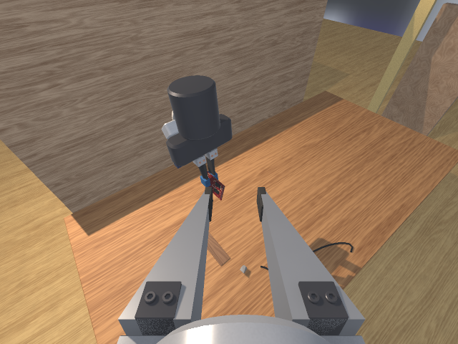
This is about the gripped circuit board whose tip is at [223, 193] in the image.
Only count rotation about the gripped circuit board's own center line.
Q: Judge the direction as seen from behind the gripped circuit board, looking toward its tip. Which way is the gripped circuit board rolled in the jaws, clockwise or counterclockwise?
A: counterclockwise
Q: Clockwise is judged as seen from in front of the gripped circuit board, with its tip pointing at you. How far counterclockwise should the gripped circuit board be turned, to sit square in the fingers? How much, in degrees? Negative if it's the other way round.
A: 22
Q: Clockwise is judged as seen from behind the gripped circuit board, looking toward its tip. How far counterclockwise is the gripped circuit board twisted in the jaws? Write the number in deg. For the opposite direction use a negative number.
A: 22
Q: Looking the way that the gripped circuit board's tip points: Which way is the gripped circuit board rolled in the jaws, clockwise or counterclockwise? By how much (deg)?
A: counterclockwise, 22 degrees
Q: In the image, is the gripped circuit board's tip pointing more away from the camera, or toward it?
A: toward
